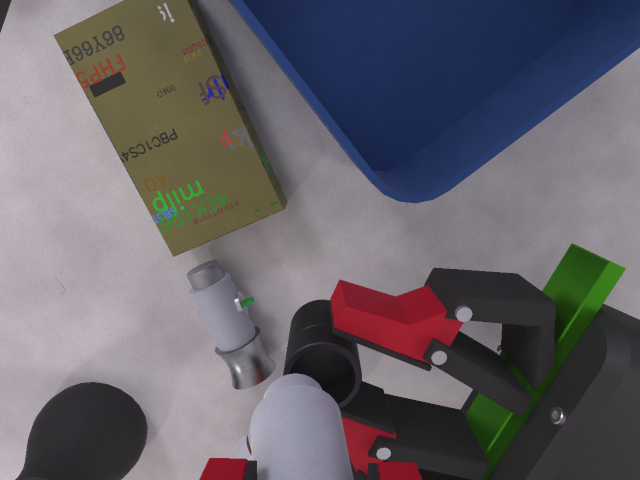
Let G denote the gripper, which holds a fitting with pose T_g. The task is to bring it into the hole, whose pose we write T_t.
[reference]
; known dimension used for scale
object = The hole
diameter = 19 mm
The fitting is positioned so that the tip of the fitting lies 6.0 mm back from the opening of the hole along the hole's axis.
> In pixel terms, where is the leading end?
(293, 398)
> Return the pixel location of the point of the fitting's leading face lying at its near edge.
(294, 373)
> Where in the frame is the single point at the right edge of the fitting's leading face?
(321, 397)
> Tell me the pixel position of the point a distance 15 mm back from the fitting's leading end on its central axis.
(298, 437)
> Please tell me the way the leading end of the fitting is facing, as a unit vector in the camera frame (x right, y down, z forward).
[-0.13, -0.29, 0.95]
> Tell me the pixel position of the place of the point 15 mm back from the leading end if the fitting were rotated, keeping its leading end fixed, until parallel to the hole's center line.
(289, 436)
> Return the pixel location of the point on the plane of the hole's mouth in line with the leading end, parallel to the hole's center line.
(294, 385)
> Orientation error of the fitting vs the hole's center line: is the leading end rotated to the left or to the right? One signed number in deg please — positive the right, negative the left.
-8
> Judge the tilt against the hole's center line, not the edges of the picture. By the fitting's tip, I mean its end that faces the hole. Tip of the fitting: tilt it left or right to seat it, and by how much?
Right by 8°
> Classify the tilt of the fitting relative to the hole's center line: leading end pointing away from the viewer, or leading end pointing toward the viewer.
Toward
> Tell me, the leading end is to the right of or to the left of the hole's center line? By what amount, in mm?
7.8 mm left
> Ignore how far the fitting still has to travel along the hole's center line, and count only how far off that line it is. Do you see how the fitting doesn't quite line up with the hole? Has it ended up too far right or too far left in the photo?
It's ended up too far left.
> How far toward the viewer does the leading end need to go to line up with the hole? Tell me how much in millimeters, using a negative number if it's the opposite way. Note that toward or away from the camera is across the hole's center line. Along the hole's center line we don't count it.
2.7
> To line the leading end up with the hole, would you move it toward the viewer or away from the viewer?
Toward
